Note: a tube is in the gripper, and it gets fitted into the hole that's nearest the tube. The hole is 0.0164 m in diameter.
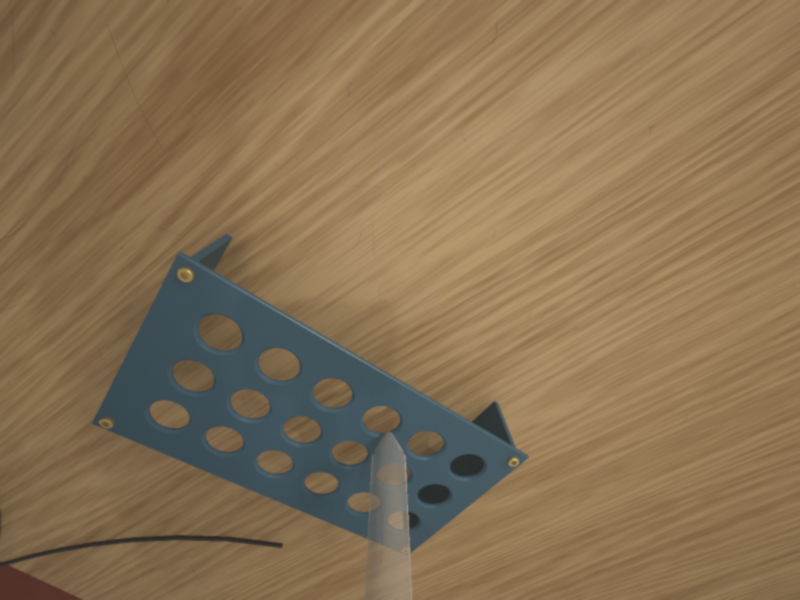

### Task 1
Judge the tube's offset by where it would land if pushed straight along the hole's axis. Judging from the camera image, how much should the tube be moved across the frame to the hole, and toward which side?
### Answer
3.4 mm toward the left
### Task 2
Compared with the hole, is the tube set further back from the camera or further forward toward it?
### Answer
Further back
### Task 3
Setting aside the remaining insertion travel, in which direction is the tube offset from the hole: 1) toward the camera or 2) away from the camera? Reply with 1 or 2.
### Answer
2
